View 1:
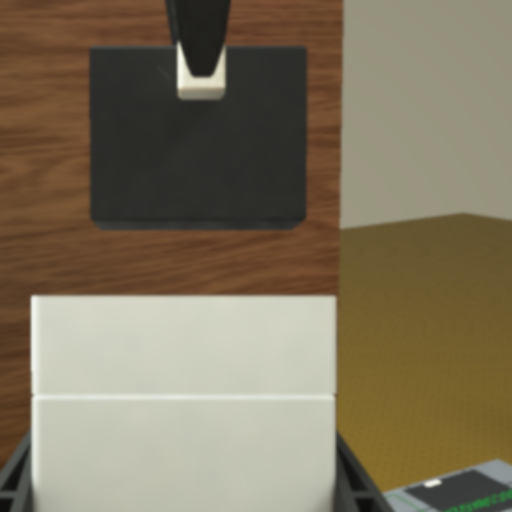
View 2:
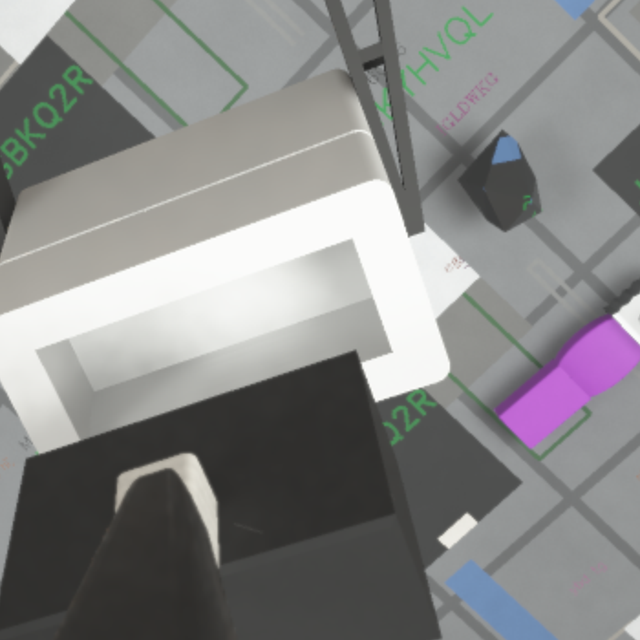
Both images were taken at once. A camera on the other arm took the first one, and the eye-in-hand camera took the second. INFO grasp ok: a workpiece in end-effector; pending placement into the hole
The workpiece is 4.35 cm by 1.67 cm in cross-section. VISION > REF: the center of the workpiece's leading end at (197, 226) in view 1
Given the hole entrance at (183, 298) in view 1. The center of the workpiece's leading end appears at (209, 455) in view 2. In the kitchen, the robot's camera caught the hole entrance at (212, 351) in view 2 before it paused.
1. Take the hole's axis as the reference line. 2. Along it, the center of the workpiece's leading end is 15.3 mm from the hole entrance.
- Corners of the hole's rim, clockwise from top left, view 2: (34, 350), (352, 237), (393, 352), (86, 452)
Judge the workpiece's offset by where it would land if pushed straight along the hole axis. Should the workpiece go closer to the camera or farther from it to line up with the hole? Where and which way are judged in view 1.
Closer
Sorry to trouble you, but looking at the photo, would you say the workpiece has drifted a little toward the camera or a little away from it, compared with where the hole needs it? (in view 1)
away
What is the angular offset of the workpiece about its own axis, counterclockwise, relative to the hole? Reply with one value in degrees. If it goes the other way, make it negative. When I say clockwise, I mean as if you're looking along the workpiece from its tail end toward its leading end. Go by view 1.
0
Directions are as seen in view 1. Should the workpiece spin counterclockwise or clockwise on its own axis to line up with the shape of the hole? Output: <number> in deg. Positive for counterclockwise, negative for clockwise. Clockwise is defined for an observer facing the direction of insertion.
0
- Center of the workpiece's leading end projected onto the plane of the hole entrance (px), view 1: (197, 299)
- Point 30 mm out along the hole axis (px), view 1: (183, 149)
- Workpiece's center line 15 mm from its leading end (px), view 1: (197, 154)
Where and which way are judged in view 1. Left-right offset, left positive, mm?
-2.9 mm
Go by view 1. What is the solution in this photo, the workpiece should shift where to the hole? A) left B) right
A
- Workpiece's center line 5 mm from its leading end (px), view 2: (209, 477)
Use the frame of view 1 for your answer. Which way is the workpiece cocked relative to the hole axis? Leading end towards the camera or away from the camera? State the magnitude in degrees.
0°
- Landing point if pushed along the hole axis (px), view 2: (207, 394)
